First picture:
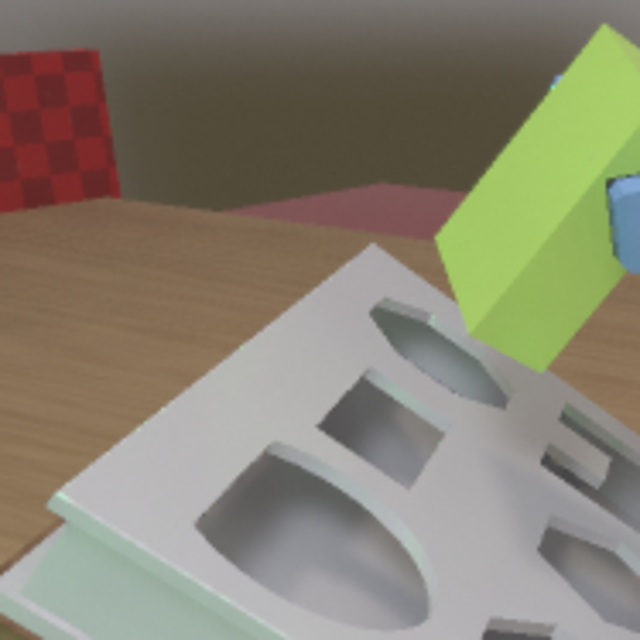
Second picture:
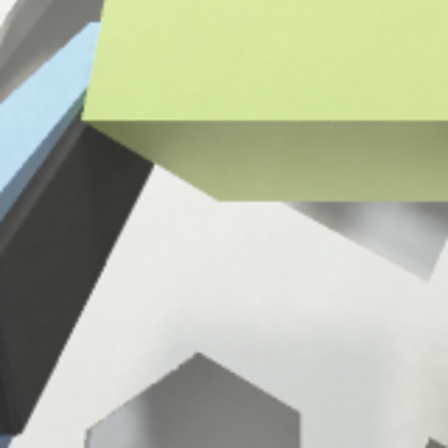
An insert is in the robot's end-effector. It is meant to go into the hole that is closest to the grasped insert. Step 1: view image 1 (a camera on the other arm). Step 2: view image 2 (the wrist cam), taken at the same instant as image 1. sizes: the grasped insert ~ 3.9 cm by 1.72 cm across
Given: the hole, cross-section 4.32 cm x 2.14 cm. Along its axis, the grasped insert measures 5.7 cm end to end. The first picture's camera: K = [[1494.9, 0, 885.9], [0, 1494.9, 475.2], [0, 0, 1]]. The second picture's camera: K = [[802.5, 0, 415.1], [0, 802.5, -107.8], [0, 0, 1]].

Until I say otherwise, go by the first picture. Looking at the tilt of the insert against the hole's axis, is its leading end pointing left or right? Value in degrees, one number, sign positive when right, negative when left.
-2

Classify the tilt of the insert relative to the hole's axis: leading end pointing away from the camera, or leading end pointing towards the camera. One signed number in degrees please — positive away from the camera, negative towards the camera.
1

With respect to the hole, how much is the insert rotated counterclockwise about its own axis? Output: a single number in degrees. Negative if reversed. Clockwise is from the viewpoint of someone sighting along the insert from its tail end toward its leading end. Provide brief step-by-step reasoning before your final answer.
Across its leading end, its midline runs from (451, 284) to (520, 323)
Matched to the hole, that would run from (451, 276) to (521, 330)
So it's rolled about 26° counterclockwise
Final answer: 26
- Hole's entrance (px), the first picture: (389, 425)
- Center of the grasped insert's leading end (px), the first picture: (486, 304)
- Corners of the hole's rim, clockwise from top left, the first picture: (370, 366), (453, 423), (410, 491), (314, 426)
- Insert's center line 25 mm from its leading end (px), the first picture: (561, 211)
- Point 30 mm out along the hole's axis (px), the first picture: (472, 315)
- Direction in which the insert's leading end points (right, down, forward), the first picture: [-0.66, 0.71, 0.23]
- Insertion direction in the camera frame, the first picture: [-0.64, 0.74, 0.22]
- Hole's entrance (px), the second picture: (353, 175)
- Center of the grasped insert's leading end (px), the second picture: (344, 143)
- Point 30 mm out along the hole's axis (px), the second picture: (348, 143)
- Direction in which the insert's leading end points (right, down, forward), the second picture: [0.00, 0.47, 0.88]
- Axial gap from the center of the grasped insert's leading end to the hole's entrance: 33.7 mm
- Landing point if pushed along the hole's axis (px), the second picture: (351, 179)
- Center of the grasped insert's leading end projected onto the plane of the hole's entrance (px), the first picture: (392, 427)
